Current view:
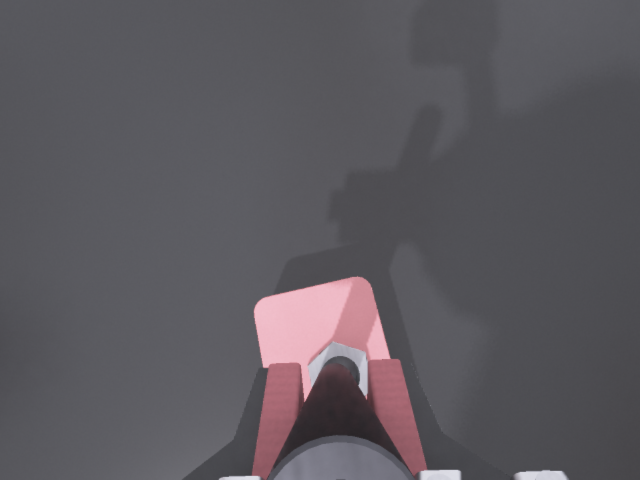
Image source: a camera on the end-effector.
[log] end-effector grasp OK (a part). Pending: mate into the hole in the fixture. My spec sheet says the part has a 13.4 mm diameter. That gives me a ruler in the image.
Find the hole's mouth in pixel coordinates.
(340, 376)

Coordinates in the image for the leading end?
(335, 381)

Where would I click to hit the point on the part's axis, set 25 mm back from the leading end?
(335, 389)

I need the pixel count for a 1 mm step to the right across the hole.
2.7

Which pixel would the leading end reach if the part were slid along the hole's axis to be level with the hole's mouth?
(335, 381)

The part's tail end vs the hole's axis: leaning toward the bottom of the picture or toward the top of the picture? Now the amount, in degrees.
0°

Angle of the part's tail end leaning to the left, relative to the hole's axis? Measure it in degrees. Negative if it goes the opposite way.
0

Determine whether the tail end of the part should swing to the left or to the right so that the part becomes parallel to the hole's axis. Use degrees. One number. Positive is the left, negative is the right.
0

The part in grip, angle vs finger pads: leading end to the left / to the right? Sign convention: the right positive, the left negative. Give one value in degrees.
0

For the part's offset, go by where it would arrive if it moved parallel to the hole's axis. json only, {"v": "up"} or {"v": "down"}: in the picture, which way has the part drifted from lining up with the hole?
{"v": "down"}

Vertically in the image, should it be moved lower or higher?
Higher

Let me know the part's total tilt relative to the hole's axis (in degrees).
0
